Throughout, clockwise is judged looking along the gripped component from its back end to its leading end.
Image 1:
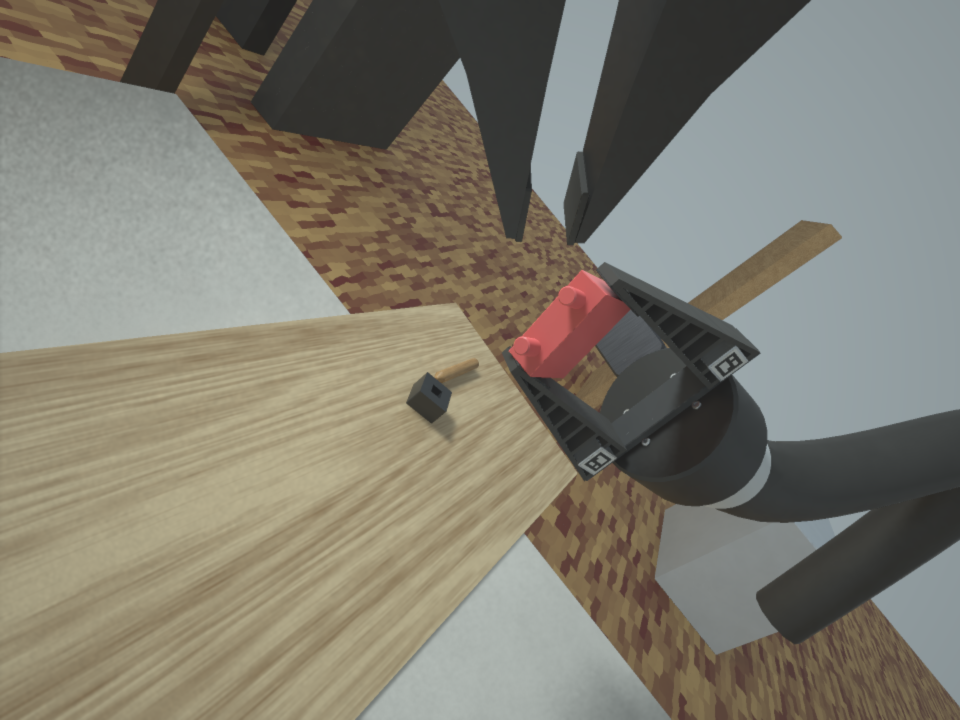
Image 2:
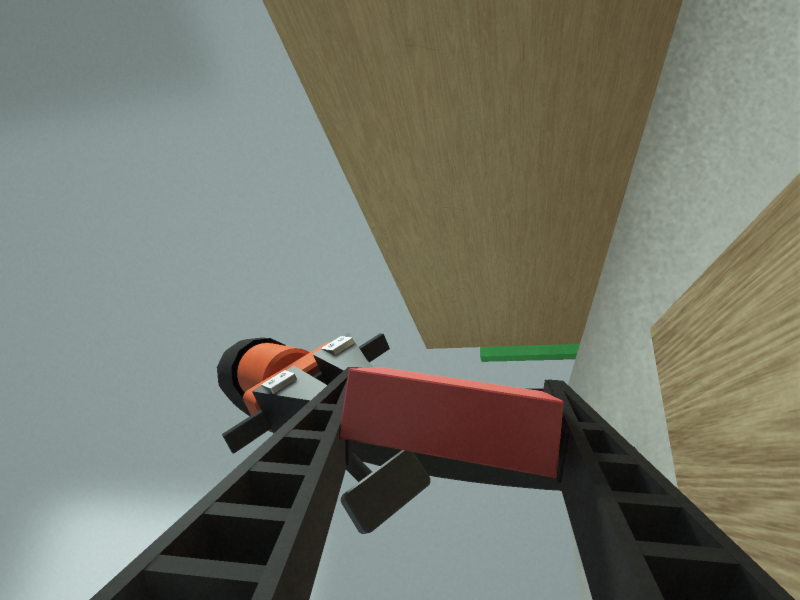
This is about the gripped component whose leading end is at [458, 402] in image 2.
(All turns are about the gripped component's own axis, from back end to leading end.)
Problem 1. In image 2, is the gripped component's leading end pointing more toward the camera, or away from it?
away
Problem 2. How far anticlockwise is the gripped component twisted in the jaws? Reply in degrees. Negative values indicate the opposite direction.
-5
